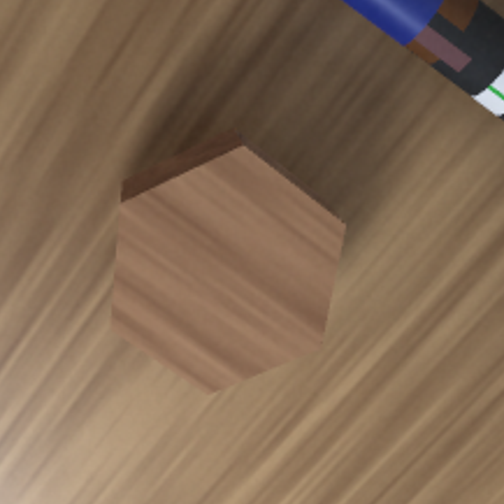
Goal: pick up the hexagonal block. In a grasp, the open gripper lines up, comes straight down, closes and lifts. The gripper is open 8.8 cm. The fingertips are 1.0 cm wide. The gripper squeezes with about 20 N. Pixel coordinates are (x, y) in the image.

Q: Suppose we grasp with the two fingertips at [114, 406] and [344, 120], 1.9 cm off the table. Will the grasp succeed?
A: Yes.
